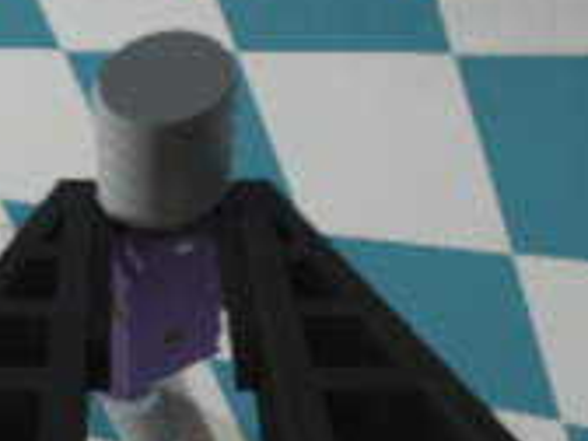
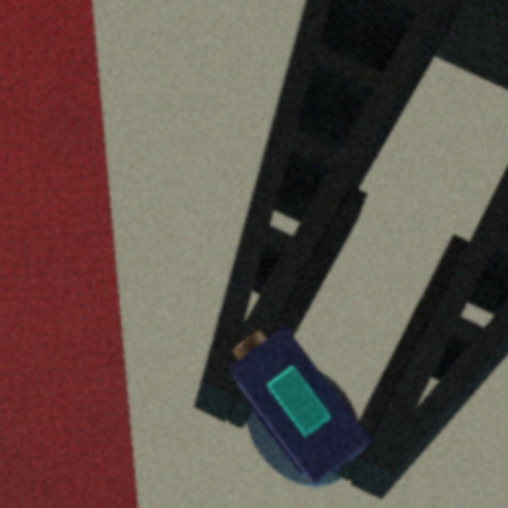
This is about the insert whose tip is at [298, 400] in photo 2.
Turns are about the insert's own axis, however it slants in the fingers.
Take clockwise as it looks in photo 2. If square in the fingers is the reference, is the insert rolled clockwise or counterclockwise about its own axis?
clockwise
